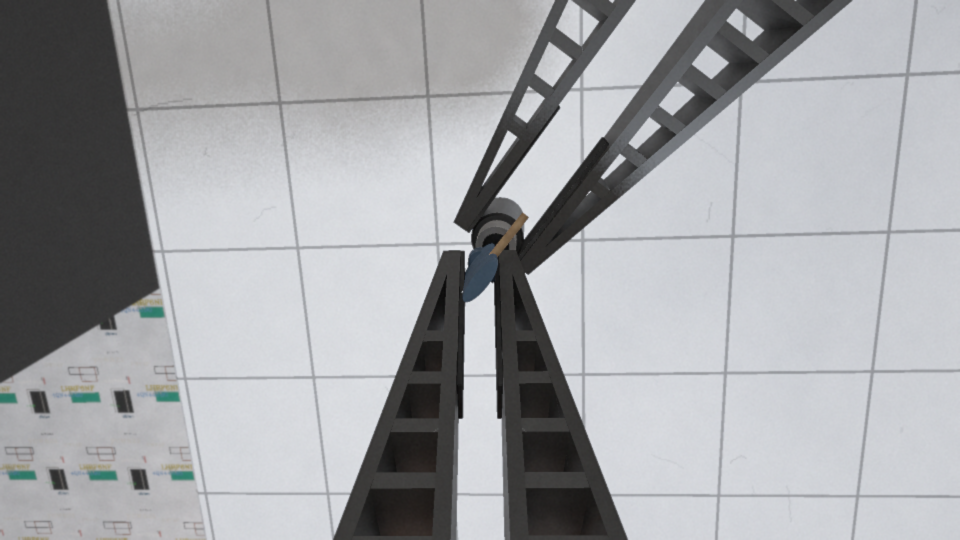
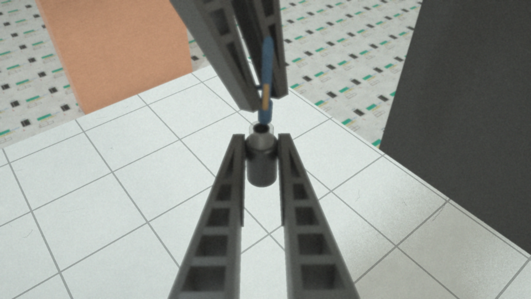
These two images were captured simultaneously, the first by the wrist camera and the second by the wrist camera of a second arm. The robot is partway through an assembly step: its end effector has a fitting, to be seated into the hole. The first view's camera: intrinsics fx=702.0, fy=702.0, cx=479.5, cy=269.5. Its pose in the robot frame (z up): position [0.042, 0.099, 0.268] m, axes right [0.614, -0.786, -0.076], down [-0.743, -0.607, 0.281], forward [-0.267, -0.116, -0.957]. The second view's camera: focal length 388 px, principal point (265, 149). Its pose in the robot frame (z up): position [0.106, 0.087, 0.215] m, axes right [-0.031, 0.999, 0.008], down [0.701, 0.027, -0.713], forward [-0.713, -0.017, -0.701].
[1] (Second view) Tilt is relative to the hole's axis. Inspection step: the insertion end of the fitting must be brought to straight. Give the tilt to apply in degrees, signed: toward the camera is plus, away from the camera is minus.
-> 10°

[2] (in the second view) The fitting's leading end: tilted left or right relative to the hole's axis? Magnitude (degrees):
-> left, 2°

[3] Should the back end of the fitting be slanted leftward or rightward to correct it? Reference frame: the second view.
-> It should be slanted leftward.

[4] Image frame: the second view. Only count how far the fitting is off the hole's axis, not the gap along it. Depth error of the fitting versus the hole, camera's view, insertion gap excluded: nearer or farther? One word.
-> farther

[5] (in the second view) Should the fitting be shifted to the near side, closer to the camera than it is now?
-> Yes
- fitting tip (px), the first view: (479, 258)
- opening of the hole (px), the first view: (495, 246)
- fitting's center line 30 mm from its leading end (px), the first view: (480, 281)
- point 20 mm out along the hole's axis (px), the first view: (490, 275)
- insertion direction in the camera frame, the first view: [0.07, -0.29, 0.95]
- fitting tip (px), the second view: (264, 119)
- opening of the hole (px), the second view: (261, 128)
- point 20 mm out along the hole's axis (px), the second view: (260, 76)
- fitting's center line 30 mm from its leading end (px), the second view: (268, 47)
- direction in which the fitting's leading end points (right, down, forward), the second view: [-0.03, 0.59, 0.81]
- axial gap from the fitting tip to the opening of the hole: 1 mm
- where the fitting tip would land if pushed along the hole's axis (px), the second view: (264, 120)
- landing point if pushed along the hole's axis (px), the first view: (480, 257)
